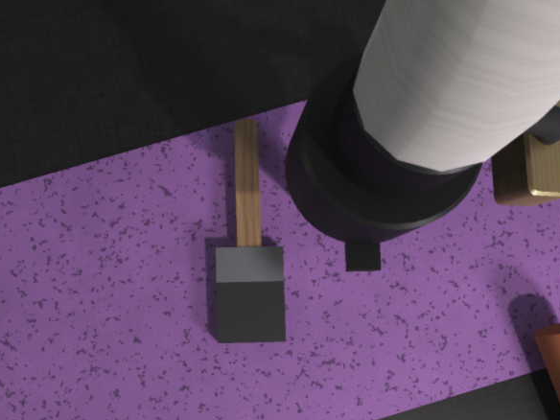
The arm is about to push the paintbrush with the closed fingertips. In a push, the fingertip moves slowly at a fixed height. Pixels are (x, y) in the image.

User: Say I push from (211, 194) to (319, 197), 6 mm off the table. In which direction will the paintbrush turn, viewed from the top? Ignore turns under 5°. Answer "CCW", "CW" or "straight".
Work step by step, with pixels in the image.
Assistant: In the image, it goes mostly right.
The center of mass is at (248, 253).
The push's line passes above the center of mass.
Pushing right, above the center of mass, turns it clockwise.
Answer: CW
